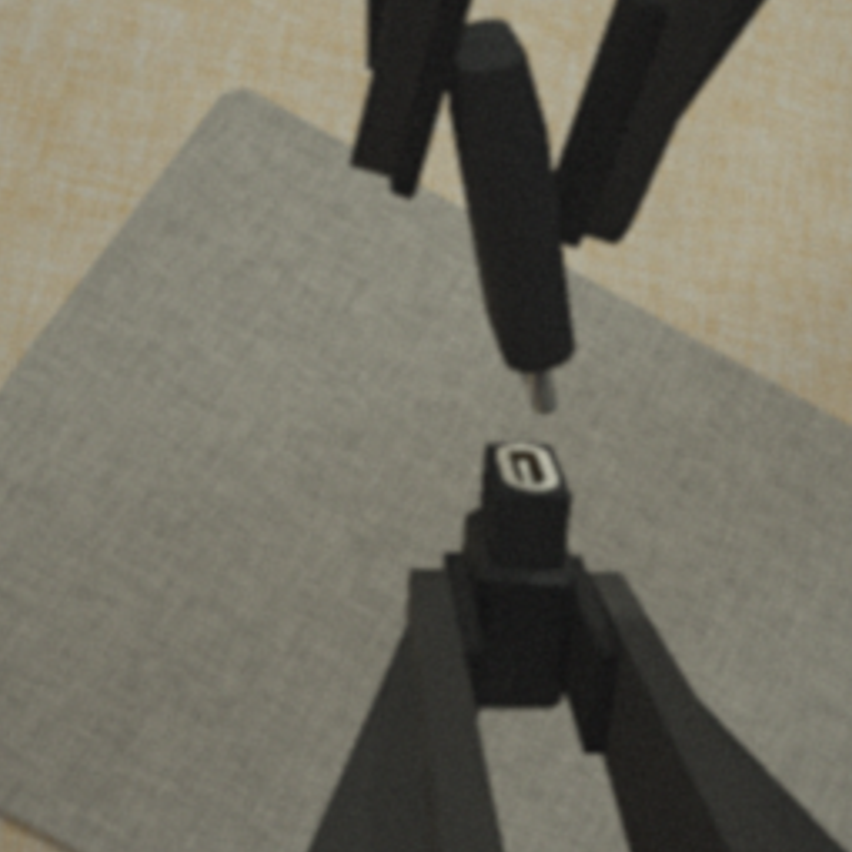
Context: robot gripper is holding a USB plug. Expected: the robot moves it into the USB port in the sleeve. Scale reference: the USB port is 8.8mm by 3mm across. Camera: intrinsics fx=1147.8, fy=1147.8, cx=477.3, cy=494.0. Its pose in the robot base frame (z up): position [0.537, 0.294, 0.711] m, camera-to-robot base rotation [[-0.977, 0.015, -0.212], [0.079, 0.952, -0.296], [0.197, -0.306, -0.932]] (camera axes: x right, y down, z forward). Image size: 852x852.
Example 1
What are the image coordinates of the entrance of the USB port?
[526, 466]
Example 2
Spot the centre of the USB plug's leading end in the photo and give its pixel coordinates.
[539, 391]
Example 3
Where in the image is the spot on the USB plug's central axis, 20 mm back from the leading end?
[510, 208]
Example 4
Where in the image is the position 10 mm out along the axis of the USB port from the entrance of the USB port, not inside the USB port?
[536, 370]
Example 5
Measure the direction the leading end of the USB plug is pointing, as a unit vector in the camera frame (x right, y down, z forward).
[0.16, 0.74, 0.66]
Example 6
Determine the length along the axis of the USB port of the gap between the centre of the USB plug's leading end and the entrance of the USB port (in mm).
7.1
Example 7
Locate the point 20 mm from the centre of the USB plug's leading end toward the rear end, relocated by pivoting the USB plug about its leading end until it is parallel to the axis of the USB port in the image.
[560, 184]
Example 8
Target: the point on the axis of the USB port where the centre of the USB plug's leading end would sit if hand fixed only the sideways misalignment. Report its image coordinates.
[533, 399]
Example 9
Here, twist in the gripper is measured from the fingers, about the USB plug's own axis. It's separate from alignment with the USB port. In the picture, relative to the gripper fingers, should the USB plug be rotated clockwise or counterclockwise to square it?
It should be rotated clockwise.
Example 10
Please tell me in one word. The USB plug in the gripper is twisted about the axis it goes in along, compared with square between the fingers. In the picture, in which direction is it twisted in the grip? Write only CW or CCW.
CCW
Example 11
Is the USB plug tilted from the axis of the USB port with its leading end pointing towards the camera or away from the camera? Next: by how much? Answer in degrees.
18° away
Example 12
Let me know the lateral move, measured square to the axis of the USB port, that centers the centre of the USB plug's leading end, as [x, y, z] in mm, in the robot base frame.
[1.0, 1.4, 1.5]
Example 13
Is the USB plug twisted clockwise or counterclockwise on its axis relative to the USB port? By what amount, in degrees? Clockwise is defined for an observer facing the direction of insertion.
4° counterclockwise
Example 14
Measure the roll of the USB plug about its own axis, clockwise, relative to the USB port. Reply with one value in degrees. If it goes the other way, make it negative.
-4
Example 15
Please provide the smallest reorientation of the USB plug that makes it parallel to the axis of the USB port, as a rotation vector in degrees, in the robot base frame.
[14, -11, -12]
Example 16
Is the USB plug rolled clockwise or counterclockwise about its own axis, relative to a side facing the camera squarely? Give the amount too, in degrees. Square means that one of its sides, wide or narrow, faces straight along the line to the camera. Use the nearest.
7° counterclockwise
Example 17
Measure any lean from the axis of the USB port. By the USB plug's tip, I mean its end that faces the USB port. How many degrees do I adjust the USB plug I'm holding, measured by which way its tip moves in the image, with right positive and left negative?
-12°
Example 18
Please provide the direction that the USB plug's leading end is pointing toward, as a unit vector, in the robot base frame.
[-0.28, 0.52, -0.80]
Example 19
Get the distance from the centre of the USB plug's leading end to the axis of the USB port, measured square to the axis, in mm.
2.3
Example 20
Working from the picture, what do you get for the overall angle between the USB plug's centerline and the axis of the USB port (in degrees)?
22
